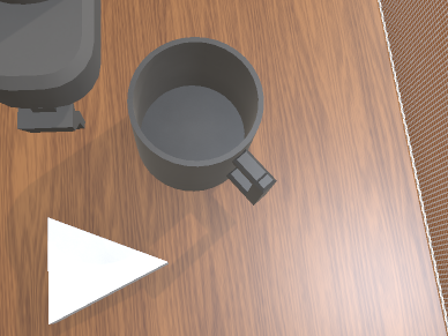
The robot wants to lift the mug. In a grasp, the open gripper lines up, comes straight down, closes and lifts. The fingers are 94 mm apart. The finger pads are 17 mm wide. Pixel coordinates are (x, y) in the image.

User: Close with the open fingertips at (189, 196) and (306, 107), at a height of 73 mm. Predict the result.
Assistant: A finger catches its edge, and pushes it aside.
